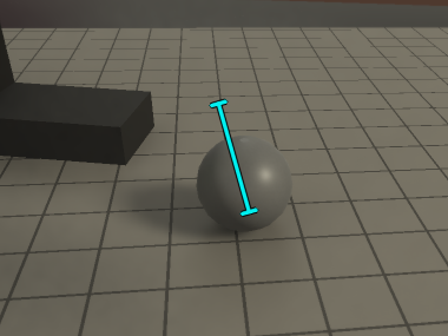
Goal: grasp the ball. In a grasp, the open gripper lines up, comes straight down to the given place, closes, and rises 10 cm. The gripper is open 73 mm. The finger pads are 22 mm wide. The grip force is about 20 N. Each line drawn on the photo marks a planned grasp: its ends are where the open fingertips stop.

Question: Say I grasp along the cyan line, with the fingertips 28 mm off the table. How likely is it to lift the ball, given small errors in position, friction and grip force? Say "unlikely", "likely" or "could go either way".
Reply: unlikely
